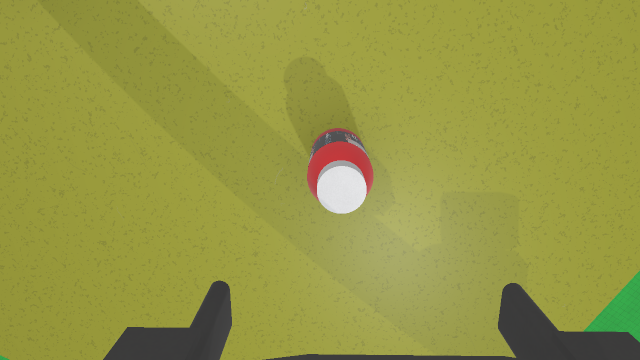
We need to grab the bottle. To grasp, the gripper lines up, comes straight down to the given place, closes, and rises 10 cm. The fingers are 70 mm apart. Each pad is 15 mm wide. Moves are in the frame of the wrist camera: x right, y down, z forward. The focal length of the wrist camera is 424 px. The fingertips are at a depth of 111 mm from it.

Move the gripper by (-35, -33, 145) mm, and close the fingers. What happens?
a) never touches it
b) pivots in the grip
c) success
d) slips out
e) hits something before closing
e

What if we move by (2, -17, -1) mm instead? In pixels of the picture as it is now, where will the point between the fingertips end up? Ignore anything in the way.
(372, 241)

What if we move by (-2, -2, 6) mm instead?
(355, 294)

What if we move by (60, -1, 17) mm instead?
(558, 286)

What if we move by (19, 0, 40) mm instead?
(405, 273)

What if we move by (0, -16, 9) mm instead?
(361, 241)

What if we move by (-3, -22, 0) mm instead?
(351, 223)
